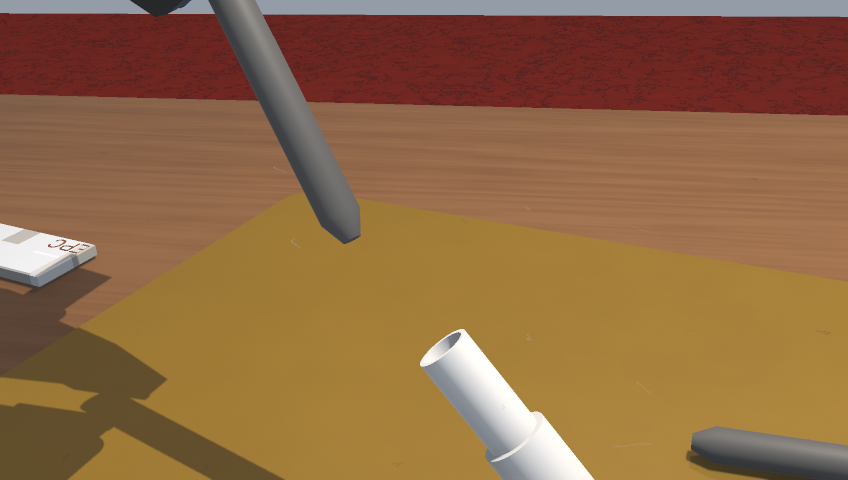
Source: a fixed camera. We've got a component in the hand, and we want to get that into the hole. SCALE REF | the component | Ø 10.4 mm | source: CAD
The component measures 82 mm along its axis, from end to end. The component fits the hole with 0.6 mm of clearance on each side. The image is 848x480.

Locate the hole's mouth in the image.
(442, 347)
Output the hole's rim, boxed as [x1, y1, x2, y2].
[423, 332, 460, 363]
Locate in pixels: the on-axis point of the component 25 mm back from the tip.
(306, 148)
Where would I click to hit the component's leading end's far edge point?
(352, 241)
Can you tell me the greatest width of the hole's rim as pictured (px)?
47
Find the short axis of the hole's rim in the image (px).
12
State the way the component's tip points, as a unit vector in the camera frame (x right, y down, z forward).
[0.45, 0.89, -0.11]
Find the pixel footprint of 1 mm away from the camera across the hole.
1.0
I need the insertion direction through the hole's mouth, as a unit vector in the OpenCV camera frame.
[0.61, 0.77, 0.16]
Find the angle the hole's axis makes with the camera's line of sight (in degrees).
75
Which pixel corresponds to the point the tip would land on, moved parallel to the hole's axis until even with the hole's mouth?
(440, 349)
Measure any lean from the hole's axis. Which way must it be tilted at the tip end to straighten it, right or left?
right
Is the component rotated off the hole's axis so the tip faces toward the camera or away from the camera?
Toward
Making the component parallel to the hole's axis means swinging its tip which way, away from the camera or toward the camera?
Away
